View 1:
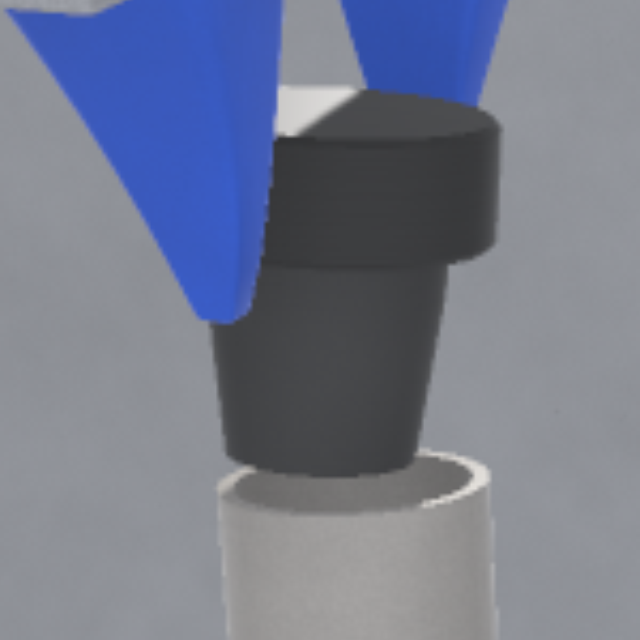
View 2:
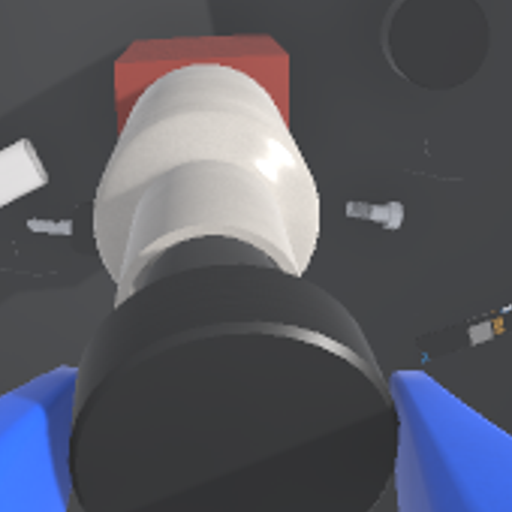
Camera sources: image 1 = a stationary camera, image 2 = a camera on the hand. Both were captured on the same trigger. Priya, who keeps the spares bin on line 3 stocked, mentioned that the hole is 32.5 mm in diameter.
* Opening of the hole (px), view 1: [353, 481]
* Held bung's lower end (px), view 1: [320, 453]
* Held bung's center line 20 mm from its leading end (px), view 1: [325, 307]
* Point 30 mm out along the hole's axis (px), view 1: [339, 260]
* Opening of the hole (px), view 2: [211, 316]
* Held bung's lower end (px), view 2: [211, 299]
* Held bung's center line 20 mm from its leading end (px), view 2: [220, 361]
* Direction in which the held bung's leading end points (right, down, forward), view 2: [-0.24, -0.53, 0.81]
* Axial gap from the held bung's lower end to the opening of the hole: 3.4 mm
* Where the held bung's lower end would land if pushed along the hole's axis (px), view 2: [210, 291]
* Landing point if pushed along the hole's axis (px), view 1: [322, 477]
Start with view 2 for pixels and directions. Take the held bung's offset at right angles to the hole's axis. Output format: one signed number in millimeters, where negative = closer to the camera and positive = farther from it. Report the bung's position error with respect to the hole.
-5.1
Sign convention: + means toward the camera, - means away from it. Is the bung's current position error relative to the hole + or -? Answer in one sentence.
The error is +.
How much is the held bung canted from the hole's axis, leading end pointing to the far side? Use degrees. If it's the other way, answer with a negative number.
-5
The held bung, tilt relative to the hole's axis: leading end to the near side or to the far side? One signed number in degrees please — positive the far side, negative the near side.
-5
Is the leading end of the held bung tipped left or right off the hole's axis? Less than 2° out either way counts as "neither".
Left
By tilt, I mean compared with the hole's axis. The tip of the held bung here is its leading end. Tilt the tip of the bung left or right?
Right
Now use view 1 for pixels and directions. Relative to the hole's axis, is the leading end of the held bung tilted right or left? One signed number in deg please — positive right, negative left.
-5
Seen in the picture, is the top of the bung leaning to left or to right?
right
